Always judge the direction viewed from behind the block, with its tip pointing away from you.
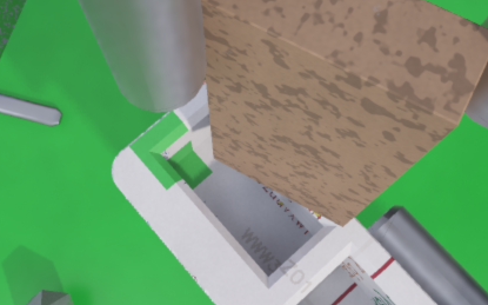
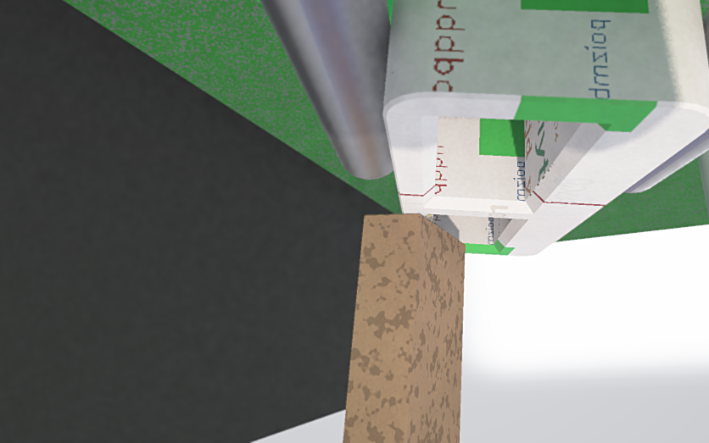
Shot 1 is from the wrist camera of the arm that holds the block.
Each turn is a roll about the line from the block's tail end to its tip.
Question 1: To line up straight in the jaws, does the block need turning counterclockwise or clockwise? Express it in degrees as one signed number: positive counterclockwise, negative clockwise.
25
